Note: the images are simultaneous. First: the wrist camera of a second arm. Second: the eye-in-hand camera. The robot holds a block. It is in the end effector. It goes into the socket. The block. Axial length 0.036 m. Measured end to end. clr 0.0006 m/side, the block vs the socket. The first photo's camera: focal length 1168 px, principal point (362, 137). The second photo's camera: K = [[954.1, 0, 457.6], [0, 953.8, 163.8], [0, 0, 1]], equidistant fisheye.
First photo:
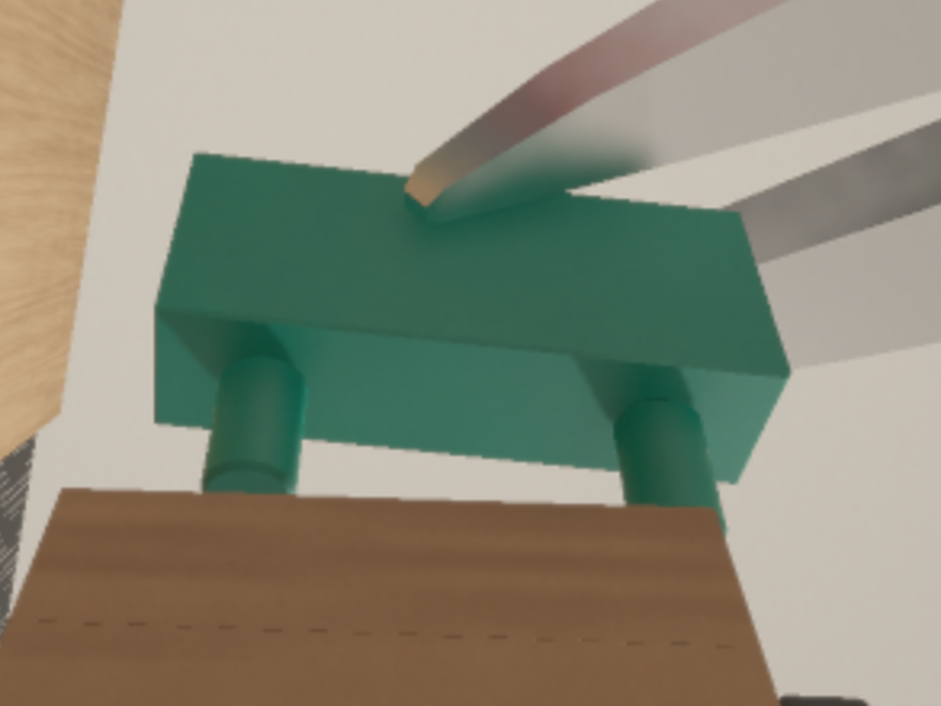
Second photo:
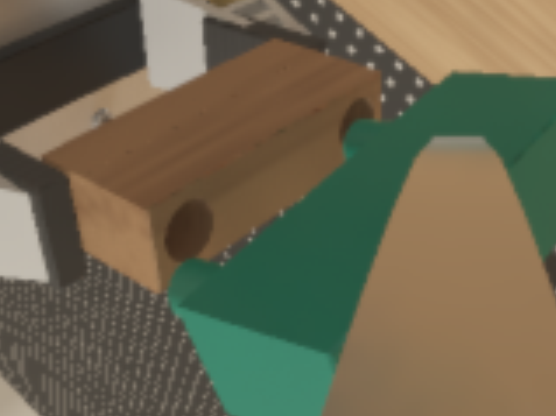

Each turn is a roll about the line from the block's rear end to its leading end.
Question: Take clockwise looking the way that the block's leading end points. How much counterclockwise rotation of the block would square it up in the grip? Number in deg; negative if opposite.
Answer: -6

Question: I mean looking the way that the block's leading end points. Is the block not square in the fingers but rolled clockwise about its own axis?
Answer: No

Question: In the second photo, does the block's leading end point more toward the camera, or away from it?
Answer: Away

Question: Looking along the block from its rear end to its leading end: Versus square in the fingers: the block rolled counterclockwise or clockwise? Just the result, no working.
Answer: Counterclockwise
